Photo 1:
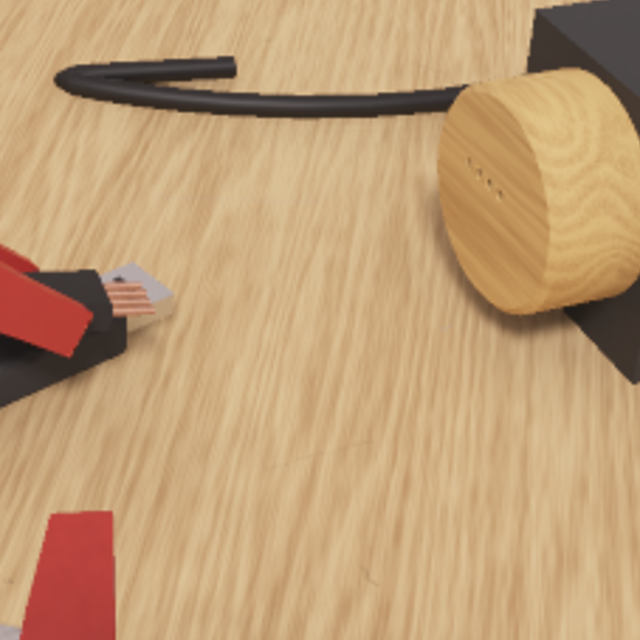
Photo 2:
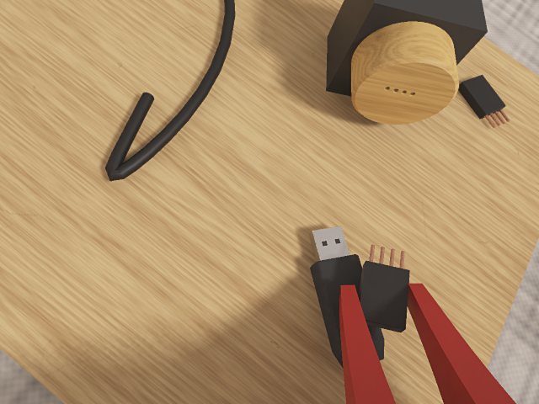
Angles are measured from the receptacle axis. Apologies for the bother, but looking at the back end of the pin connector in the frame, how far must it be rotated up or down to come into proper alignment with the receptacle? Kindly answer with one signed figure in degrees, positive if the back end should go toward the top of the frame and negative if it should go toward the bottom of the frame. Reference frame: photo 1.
-8.6°
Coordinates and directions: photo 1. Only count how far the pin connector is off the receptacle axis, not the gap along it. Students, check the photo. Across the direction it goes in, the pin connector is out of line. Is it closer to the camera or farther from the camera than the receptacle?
Farther
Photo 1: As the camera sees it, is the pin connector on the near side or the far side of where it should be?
the far side
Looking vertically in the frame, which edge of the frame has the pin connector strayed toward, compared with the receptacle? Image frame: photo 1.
The bottom edge
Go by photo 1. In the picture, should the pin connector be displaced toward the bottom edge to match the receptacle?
No
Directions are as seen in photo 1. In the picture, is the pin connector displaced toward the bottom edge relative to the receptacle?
Yes
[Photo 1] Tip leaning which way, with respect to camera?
Toward the camera.
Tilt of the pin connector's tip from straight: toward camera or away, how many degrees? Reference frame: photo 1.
Toward, 6.1°
